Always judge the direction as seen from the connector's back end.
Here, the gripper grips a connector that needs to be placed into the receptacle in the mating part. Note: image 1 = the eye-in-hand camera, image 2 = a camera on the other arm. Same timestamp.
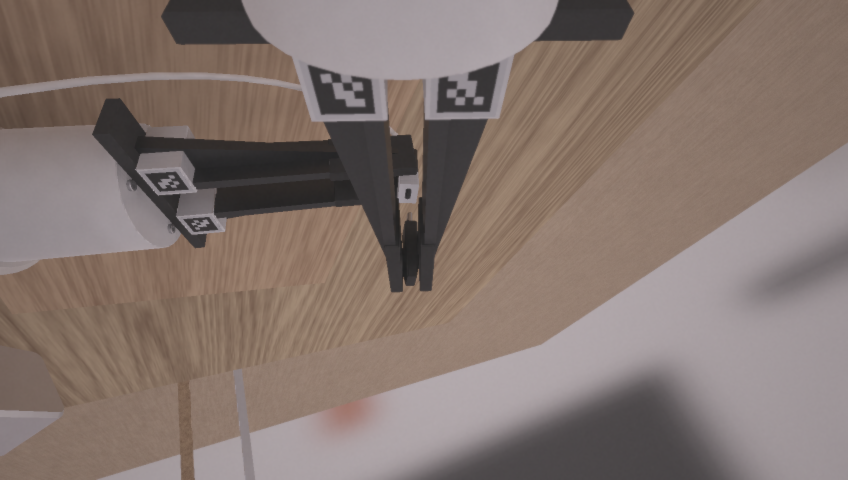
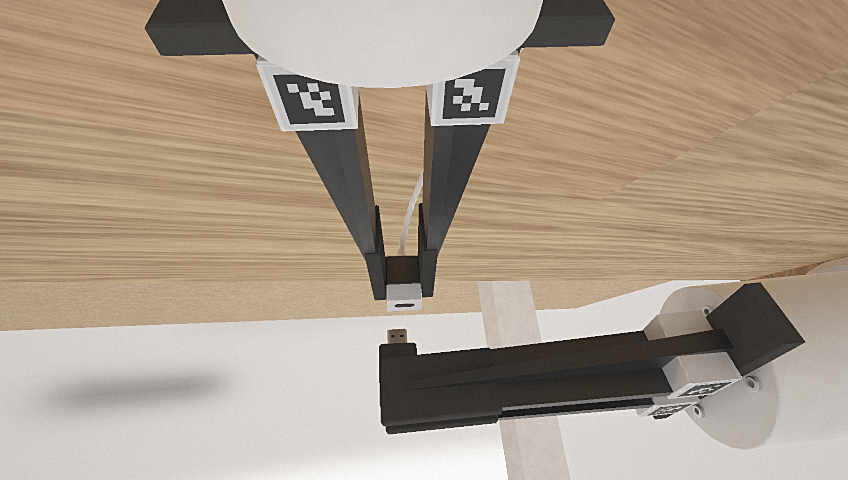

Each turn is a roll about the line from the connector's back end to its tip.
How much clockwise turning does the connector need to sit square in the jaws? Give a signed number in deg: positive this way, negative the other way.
-7
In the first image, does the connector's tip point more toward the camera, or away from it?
away
